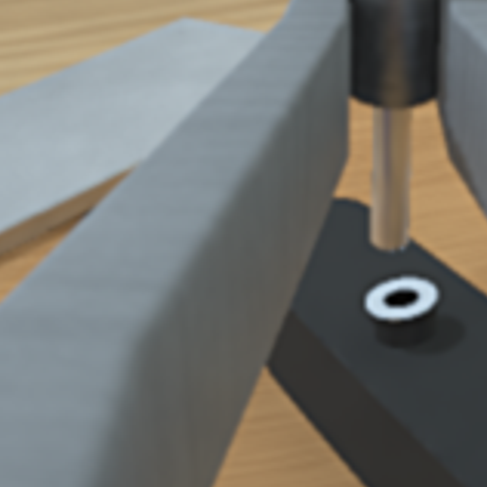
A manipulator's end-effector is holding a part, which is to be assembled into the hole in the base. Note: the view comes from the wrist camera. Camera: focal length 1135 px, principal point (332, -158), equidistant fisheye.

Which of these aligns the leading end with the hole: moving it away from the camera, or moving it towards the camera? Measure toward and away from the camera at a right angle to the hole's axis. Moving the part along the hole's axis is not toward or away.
Away
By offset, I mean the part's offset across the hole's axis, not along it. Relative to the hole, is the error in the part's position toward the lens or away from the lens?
Toward the lens
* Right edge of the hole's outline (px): (420, 295)
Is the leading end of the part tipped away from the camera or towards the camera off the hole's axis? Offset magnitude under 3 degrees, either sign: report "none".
none
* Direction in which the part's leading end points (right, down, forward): [0.00, 0.98, 0.18]
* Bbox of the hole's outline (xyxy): [382, 288, 420, 309]
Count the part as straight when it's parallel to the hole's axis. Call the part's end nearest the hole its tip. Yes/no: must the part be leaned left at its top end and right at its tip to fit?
yes
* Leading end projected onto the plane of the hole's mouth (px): (408, 350)
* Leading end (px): (389, 244)
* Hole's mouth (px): (401, 298)
